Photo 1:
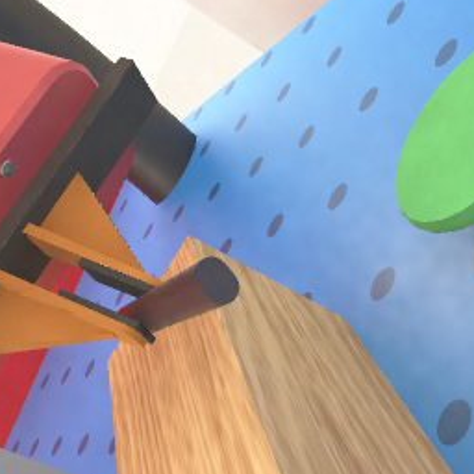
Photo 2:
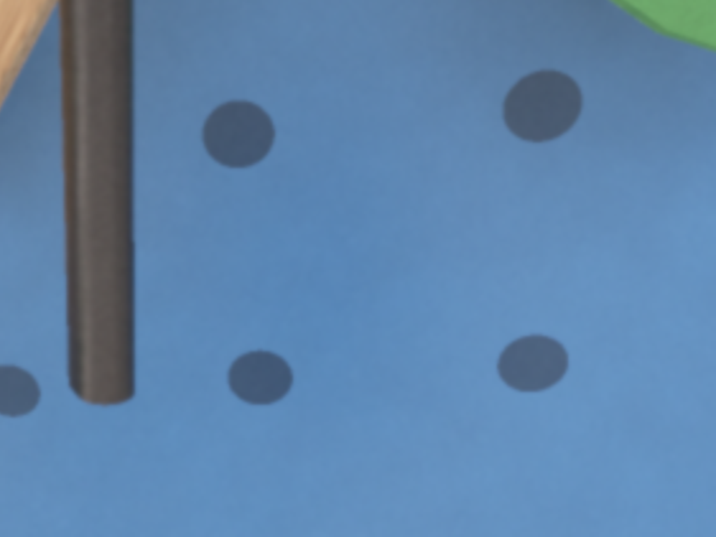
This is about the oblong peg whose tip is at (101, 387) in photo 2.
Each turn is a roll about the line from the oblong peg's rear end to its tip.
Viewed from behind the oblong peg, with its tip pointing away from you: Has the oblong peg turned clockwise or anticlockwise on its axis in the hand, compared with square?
anticlockwise

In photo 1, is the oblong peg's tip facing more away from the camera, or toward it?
toward

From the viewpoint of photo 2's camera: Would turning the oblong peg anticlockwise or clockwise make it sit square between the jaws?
clockwise
